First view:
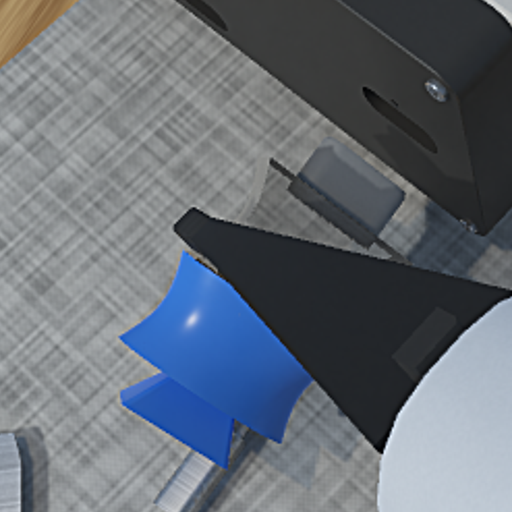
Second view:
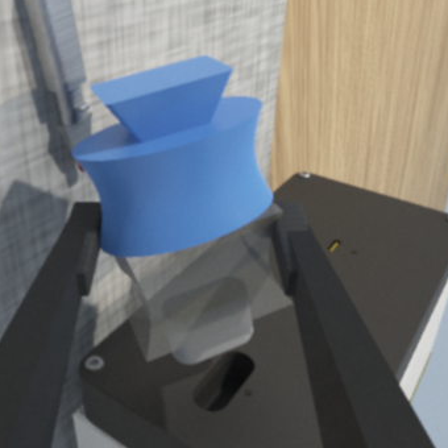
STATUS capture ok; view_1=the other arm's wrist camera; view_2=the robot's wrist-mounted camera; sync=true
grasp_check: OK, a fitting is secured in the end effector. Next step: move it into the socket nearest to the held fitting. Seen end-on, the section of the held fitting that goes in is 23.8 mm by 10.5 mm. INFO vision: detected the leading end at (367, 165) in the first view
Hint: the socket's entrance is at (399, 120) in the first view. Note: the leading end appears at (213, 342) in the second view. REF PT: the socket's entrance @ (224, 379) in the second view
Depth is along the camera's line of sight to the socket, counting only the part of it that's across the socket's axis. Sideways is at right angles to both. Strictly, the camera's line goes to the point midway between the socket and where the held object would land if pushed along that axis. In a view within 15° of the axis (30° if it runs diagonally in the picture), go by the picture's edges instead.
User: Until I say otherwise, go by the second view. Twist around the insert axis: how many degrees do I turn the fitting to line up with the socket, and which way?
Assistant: 34°, counterclockwise

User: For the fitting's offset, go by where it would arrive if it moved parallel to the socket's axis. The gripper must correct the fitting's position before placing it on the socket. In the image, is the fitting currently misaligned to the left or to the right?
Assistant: To the left

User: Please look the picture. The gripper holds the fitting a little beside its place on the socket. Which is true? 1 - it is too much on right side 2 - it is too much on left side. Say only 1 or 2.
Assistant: 2

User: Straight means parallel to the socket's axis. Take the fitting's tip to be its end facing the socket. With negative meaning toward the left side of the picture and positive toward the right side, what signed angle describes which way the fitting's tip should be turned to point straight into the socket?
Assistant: -10°

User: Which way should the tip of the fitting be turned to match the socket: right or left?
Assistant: Left

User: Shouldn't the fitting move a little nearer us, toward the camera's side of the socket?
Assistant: Yes

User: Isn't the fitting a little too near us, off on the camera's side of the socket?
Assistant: No

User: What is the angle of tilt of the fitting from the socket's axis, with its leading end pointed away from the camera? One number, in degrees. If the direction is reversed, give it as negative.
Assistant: -1

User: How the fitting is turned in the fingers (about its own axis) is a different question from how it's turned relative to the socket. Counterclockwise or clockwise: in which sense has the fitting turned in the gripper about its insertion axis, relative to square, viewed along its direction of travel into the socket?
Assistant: Counterclockwise

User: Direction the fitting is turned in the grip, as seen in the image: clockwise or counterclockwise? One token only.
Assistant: counterclockwise
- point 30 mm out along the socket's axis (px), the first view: (313, 209)
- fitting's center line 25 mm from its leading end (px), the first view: (305, 250)
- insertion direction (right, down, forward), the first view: [0.65, -0.73, 0.22]
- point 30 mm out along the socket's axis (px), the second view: (228, 300)
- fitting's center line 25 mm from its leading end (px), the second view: (198, 271)
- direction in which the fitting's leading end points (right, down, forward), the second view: [0.17, 0.87, 0.47]
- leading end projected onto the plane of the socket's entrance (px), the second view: (212, 373)
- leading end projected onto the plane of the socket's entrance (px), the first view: (402, 129)

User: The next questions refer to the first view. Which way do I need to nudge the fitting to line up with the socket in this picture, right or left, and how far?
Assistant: Left, 1.9 mm
